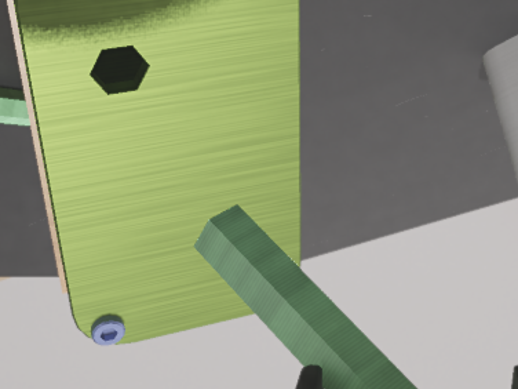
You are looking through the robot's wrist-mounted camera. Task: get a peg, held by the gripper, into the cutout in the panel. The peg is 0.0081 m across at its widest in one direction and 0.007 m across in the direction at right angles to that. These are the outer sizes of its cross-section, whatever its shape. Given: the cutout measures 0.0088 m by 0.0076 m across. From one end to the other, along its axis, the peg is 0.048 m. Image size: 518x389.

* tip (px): (221, 230)
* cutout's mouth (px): (119, 70)
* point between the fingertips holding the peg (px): (417, 379)
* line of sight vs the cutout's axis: 30 degrees
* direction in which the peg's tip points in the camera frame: [-0.67, -0.60, 0.44]
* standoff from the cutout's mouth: 43 mm
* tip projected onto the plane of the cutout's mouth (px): (151, 58)
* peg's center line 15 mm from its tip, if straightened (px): (255, 314)
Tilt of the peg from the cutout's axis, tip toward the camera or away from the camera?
toward
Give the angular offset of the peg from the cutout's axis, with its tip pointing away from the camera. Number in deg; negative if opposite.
-18
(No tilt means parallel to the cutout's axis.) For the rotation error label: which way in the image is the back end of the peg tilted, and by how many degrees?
Right, 19°
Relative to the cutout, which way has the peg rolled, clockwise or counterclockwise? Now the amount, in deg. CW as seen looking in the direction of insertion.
0 degrees
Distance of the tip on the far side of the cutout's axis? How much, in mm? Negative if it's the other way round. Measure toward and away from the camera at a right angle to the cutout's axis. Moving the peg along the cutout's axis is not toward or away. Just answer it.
0
